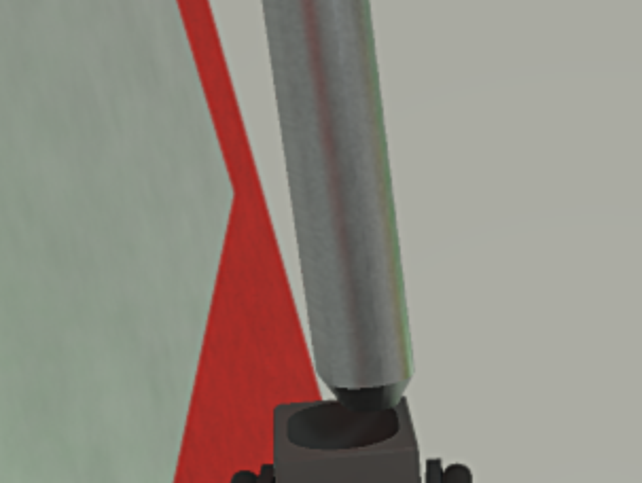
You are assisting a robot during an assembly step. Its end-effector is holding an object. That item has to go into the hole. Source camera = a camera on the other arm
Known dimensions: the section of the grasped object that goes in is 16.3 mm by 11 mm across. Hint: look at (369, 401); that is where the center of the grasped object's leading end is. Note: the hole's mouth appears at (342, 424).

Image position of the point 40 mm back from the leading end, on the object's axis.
(325, 73)
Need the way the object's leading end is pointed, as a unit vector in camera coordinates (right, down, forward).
[0.08, 0.92, 0.38]
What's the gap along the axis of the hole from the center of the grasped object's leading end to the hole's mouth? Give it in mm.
1.5 mm
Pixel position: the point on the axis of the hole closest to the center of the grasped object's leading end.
(341, 413)
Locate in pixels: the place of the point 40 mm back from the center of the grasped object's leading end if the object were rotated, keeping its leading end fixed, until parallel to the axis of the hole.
(338, 73)
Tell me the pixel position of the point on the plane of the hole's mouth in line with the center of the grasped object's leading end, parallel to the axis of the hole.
(370, 412)
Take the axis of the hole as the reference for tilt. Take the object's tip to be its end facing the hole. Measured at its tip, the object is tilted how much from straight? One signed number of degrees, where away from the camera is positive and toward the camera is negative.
-2°
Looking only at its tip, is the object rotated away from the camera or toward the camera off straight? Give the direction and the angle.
Toward the camera, 2°
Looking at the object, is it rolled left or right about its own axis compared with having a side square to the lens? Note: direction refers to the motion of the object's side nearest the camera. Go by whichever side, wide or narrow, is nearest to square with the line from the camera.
right
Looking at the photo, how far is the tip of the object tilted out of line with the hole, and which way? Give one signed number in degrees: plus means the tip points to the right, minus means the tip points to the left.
2°
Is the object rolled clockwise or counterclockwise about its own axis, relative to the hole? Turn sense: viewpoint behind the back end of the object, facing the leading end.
counterclockwise
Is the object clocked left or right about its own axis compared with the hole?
right
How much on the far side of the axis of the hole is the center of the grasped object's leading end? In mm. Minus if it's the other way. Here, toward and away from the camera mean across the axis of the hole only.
+3.8
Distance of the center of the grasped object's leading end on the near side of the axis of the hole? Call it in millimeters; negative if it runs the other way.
-3.8
